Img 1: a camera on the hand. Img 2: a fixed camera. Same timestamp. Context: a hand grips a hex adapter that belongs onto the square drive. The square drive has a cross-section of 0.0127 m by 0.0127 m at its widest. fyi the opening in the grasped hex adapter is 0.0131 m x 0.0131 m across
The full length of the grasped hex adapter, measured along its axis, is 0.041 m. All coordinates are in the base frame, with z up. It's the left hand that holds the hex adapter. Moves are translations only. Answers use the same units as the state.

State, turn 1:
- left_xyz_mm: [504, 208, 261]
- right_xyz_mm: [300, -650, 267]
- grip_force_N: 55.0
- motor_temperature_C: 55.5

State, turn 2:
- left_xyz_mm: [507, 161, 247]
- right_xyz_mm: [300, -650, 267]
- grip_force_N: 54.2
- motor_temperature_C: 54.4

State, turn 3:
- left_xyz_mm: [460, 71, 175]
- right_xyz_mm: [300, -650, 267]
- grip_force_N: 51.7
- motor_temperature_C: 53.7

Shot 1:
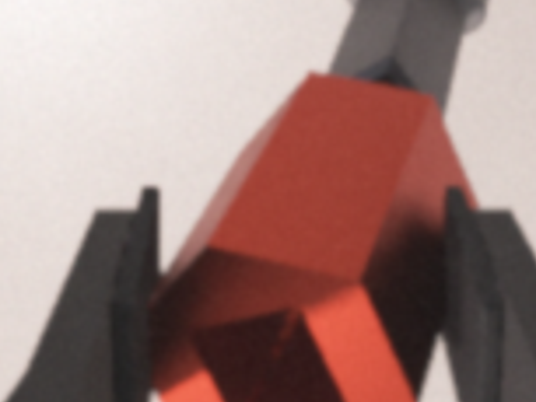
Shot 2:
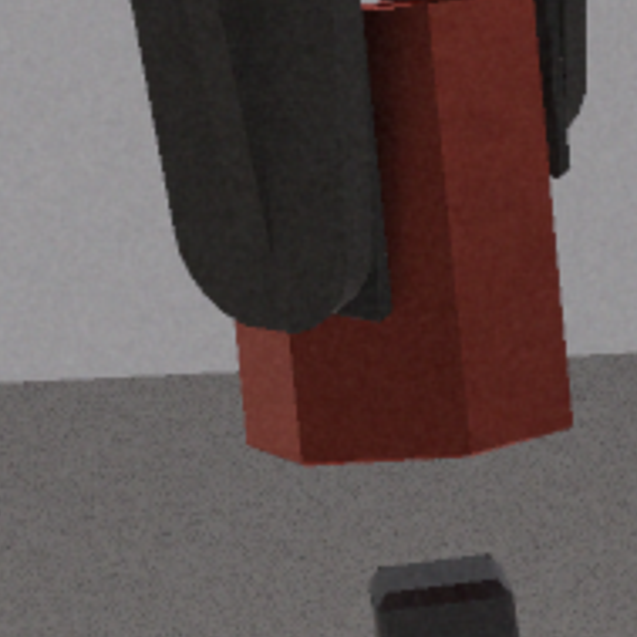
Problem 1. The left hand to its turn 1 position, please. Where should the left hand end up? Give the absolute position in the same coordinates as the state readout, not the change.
[504, 208, 261]

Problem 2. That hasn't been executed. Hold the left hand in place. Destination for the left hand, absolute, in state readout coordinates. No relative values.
[460, 71, 175]
